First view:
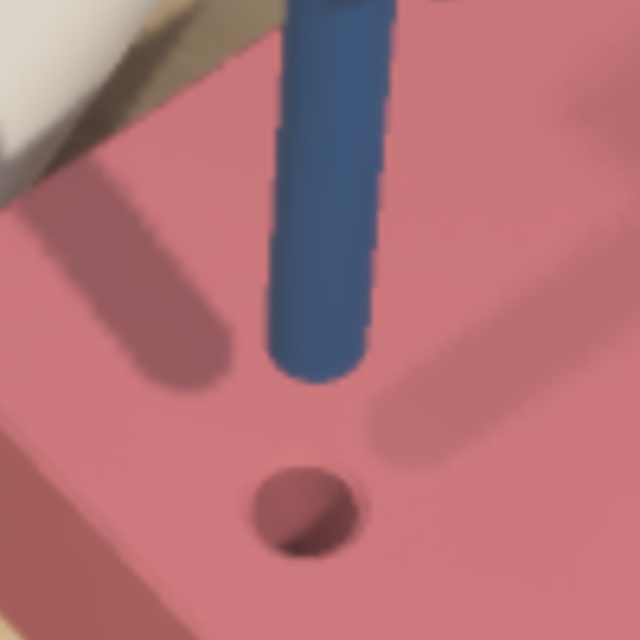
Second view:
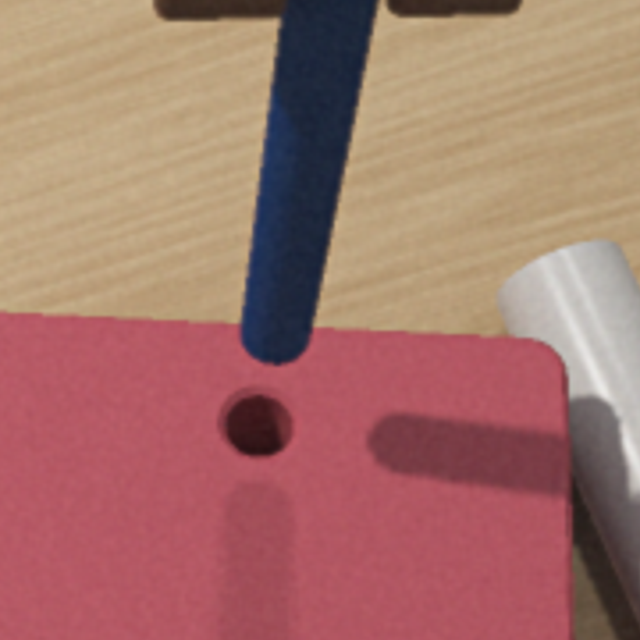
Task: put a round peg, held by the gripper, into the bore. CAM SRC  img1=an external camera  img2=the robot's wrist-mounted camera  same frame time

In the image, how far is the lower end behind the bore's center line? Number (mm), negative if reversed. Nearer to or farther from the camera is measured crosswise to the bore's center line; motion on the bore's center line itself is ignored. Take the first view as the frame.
0.0
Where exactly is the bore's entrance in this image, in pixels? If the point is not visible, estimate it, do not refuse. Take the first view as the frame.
[304, 504]
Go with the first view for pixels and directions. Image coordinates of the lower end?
[315, 344]
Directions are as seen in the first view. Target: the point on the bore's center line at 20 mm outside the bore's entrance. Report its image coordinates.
[316, 337]
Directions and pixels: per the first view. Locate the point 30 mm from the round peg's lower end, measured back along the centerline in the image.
[335, 70]
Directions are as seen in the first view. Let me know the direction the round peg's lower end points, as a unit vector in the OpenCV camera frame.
[-0.03, 0.45, 0.89]
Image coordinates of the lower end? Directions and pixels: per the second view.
[274, 336]
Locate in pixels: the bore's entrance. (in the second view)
[259, 423]
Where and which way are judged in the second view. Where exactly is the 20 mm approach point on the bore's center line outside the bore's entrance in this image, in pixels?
[275, 332]
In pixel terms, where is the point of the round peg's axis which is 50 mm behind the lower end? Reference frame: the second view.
[329, 6]
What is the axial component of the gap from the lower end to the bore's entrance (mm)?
19.1 mm
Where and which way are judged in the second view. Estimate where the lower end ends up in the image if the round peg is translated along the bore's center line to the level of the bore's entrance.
[259, 422]
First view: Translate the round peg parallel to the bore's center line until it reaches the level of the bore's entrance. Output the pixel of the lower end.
[304, 505]
